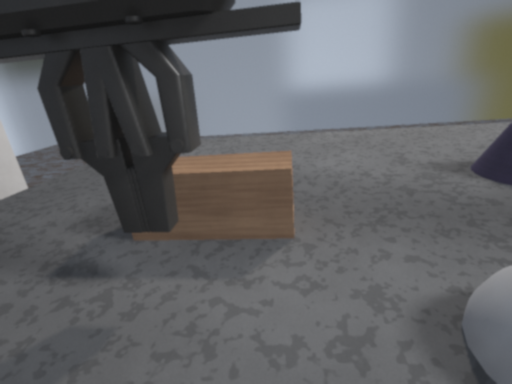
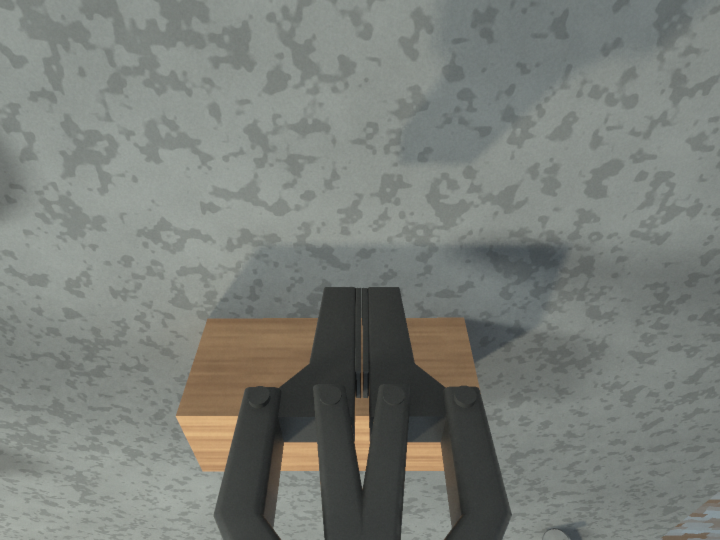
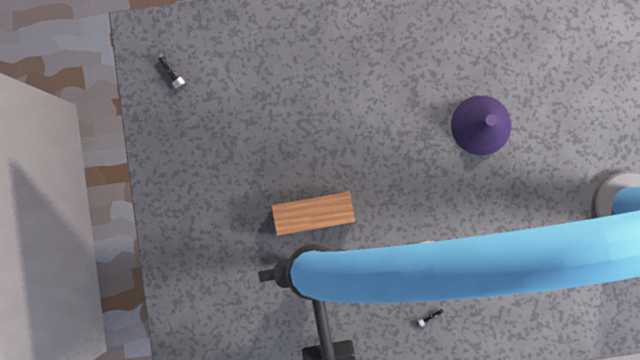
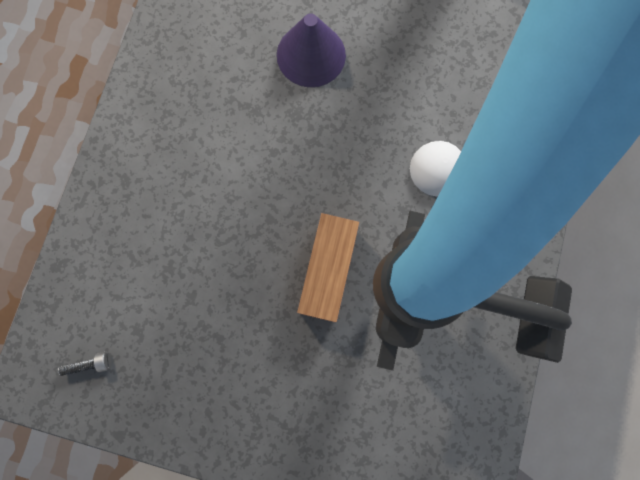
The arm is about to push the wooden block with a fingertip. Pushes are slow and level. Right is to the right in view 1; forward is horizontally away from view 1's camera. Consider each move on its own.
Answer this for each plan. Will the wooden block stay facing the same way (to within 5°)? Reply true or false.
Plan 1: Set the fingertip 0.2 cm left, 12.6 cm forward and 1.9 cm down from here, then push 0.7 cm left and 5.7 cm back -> false
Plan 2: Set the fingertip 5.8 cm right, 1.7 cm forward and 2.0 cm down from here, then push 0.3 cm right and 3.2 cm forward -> false
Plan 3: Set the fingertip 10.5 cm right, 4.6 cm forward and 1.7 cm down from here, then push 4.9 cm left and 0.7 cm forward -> true
